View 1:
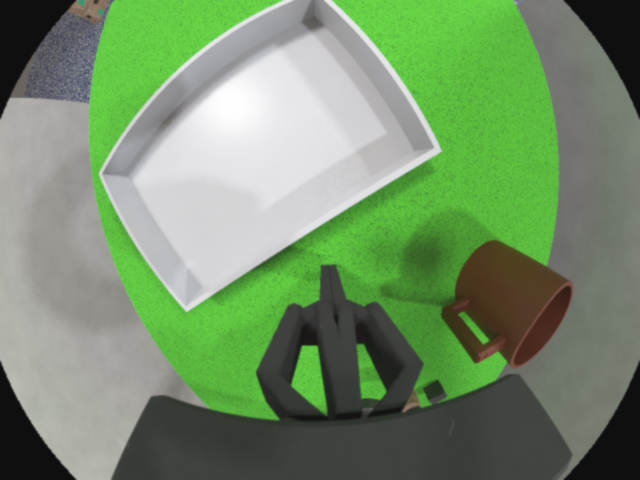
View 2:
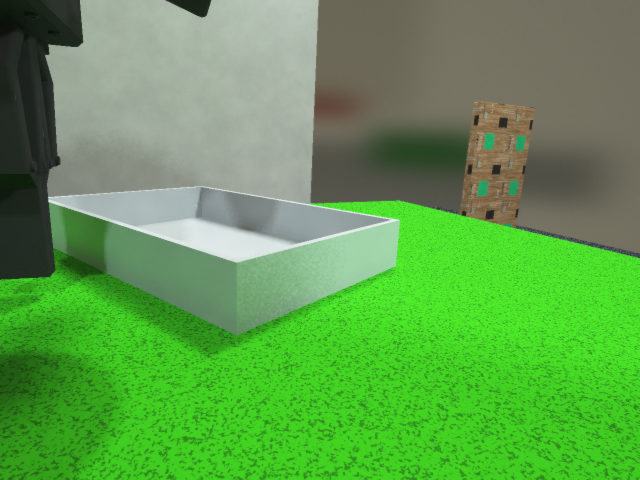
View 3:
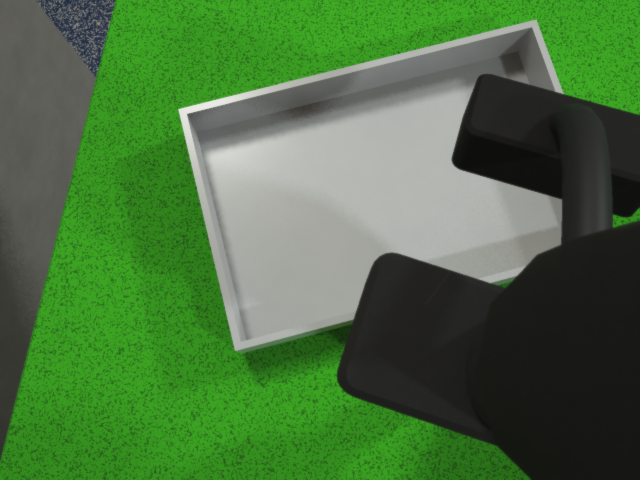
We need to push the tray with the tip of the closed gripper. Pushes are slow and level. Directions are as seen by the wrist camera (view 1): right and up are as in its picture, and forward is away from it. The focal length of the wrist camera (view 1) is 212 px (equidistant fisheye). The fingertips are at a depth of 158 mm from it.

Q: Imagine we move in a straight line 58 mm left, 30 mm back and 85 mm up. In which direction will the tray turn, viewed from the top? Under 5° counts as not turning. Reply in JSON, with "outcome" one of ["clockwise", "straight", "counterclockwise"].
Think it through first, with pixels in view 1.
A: The push goes from (327, 277) to (242, 155).
In view 1, it goes mostly up.
The center of mass is at (237, 147).
The push's line passes through the center of mass.
Pushing up, through the center of mass, slides it with almost no turn.
Answer: {"outcome": "straight"}

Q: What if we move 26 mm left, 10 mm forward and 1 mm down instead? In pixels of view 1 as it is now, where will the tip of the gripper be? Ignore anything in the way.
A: (295, 277)

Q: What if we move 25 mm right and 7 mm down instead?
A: (360, 286)

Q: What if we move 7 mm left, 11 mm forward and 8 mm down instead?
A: (319, 285)
